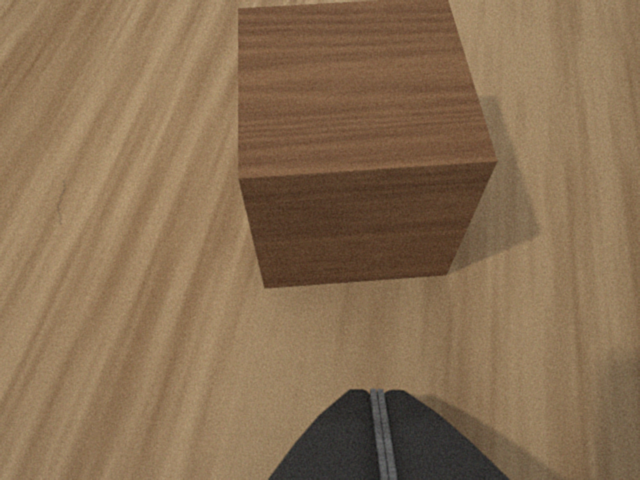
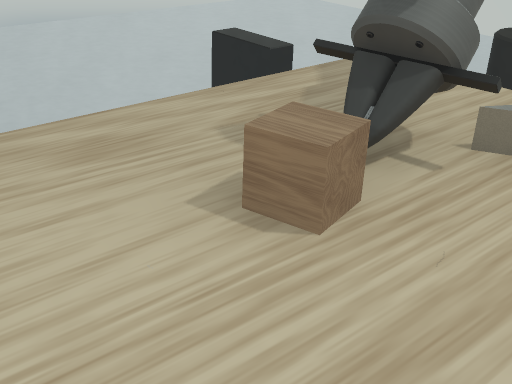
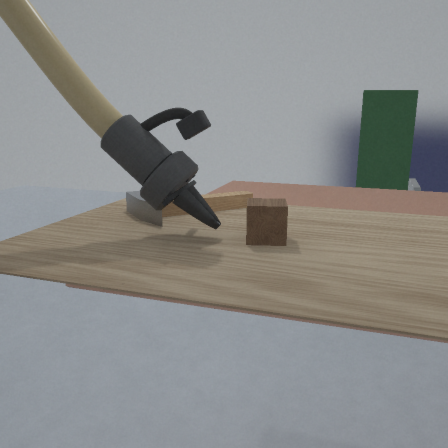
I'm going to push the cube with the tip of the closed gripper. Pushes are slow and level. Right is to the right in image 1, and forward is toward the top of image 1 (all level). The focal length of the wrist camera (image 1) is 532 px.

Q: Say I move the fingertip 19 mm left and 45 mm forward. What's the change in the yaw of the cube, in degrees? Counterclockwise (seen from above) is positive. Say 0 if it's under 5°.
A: -17
